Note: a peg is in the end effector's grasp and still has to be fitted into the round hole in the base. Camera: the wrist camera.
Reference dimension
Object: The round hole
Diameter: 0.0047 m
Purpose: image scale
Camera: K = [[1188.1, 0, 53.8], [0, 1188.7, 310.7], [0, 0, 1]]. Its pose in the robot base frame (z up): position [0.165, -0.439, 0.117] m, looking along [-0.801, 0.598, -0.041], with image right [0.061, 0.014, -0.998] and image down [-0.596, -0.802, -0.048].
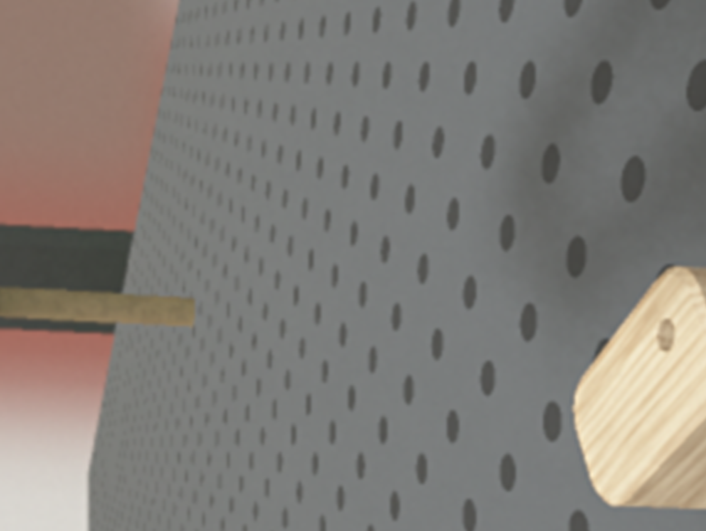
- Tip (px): (192, 312)
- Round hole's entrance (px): (665, 334)
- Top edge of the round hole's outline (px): (665, 318)
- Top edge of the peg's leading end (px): (193, 297)
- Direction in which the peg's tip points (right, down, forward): [1.00, 0.05, 0.05]
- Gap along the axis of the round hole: 0.067 m
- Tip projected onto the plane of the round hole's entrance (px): (664, 334)
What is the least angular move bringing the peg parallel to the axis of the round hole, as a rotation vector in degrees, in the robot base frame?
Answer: [0, -1, 0]
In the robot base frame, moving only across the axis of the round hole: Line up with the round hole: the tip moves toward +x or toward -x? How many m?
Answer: 0.000 m
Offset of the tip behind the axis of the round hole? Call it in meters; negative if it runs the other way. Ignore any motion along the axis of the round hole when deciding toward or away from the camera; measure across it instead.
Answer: 0.000
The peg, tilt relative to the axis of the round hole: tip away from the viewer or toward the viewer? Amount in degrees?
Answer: 0 degrees
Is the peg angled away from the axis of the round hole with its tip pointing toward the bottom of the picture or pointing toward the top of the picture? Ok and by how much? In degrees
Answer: 0 degrees
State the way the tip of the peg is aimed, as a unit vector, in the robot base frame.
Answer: [-0.01, 0.00, -1.00]
